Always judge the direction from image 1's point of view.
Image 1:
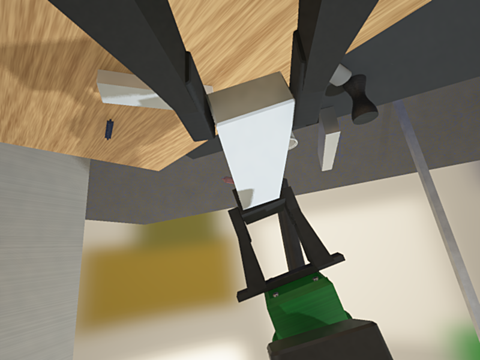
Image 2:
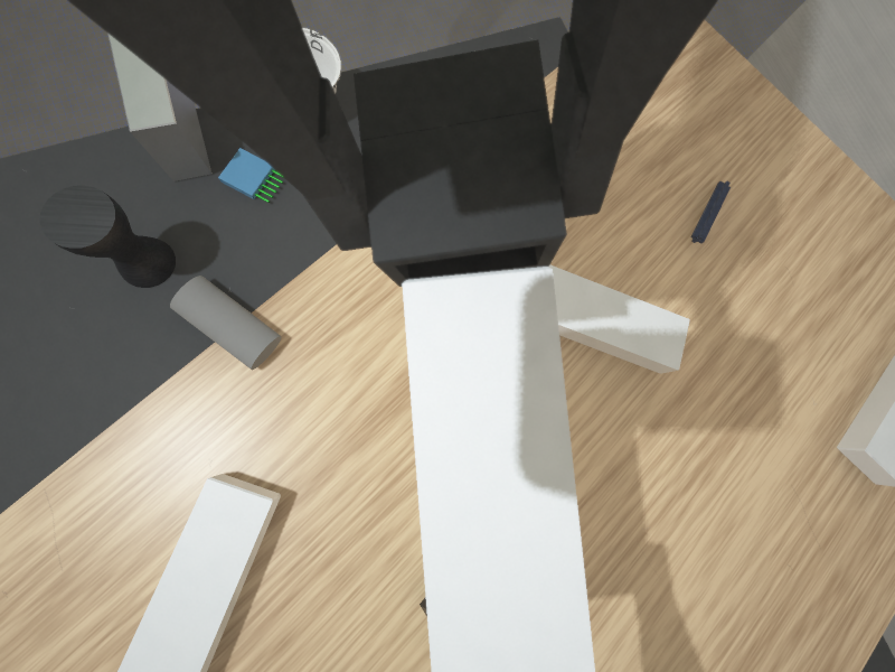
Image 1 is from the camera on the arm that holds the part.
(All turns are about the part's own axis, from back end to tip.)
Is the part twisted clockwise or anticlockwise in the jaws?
anticlockwise
